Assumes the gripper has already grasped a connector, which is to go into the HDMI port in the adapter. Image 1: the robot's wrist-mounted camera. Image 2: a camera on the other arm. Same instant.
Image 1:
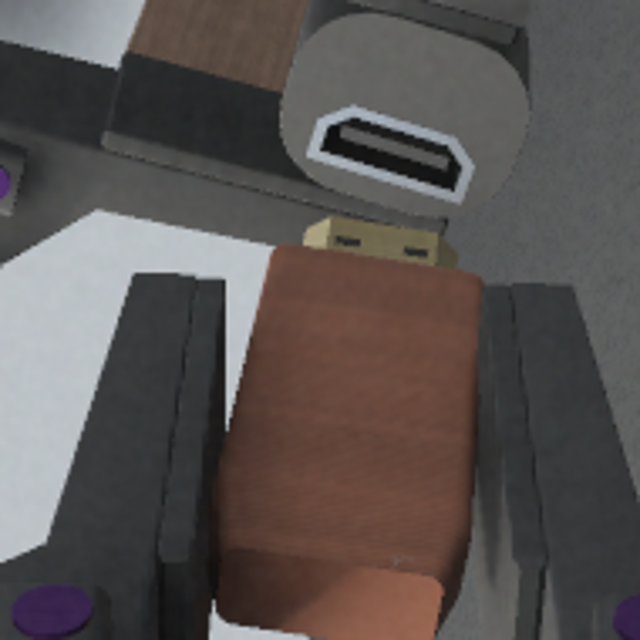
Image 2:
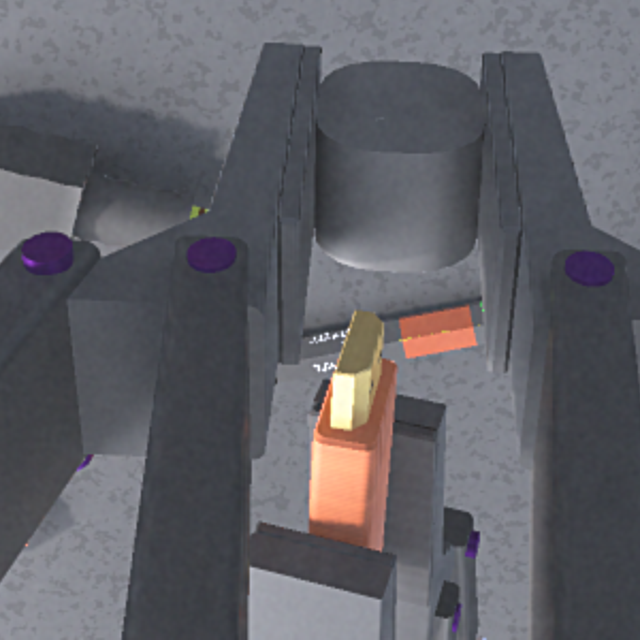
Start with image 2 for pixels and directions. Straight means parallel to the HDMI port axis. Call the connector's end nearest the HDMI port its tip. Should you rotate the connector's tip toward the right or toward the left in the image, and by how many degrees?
Toward the left, 2°
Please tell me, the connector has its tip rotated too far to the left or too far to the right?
Too far to the right.
